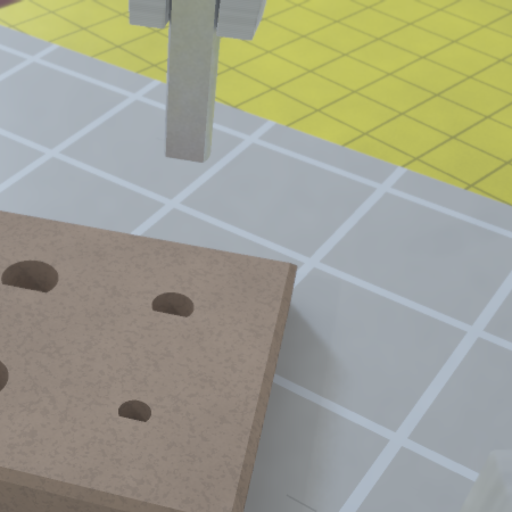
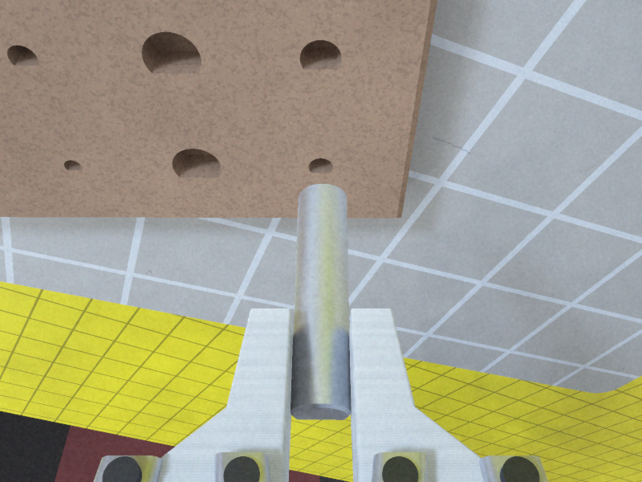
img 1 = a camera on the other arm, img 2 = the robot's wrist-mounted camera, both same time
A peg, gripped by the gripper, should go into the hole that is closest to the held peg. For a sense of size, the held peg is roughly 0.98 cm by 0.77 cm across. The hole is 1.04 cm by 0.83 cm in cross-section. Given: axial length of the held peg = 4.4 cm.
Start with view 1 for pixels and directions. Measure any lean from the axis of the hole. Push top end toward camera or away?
away
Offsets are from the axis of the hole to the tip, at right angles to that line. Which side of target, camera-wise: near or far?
Near.
